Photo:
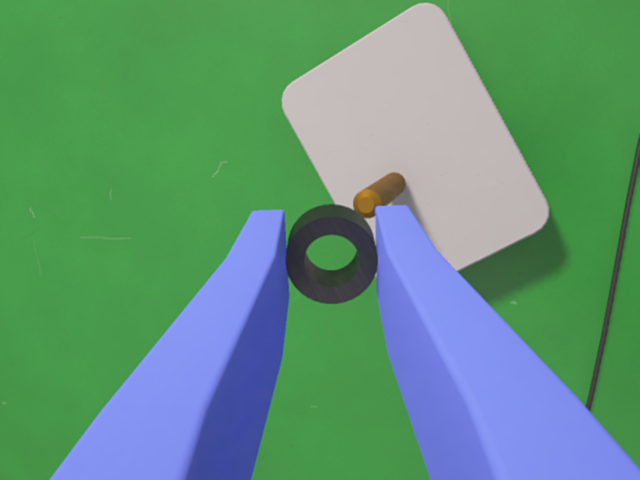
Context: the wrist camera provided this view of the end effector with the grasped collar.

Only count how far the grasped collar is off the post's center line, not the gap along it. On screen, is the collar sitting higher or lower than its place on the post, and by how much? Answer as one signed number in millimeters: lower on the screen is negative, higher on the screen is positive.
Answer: -3.1 mm
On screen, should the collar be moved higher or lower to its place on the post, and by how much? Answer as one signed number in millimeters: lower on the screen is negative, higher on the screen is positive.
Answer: +3.1 mm
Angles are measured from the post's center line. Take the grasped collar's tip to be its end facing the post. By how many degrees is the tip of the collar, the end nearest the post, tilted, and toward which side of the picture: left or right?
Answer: 14° to the left
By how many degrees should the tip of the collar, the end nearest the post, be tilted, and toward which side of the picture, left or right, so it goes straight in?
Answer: 14° to the right
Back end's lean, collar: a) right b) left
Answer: a
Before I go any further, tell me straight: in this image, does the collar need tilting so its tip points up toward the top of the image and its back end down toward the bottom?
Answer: No
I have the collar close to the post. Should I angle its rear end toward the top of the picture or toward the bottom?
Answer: Top
